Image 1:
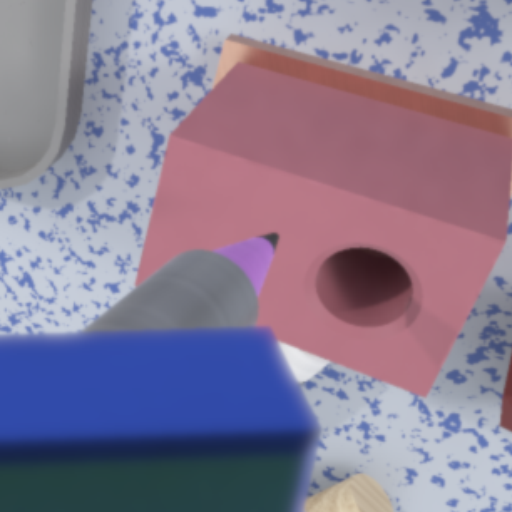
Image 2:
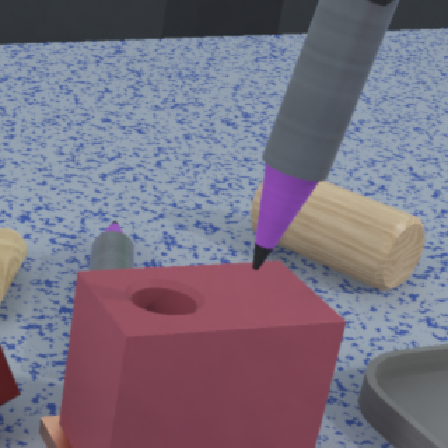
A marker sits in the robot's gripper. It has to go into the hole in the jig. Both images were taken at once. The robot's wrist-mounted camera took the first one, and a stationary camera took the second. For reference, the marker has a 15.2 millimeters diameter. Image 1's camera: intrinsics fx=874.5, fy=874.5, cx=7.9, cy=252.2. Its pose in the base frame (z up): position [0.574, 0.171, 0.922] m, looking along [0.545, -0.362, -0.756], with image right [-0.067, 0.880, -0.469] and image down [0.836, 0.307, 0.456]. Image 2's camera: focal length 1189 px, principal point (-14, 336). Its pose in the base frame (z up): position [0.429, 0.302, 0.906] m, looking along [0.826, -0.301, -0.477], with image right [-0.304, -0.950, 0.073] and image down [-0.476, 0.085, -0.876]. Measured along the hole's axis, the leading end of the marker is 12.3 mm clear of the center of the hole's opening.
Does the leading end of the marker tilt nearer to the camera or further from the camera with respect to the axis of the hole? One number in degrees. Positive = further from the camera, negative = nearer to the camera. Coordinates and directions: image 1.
3
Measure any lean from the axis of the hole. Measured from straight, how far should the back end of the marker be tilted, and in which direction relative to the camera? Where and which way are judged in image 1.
3°, away from the camera
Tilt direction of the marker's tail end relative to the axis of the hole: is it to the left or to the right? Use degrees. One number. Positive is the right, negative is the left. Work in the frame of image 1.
-9
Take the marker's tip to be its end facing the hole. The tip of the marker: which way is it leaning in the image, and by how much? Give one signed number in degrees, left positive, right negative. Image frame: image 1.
-9°
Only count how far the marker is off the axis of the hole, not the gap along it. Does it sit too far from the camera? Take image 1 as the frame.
No.
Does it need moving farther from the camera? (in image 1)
Yes.
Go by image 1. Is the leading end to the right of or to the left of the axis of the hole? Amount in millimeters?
left, 16.3 mm
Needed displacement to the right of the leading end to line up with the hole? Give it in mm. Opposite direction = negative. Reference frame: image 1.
16.3
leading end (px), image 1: (274, 236)
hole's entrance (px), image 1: (361, 292)
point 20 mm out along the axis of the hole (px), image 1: (340, 354)
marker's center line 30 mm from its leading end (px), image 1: (194, 311)
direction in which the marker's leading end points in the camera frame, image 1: [0.59, -0.36, 0.72]
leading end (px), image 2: (255, 268)
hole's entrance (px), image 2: (165, 296)
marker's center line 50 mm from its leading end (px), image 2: (334, 63)
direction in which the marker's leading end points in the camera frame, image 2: [-0.23, 0.85, 0.47]
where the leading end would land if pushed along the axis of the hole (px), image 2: (245, 315)
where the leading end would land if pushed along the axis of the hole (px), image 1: (291, 205)
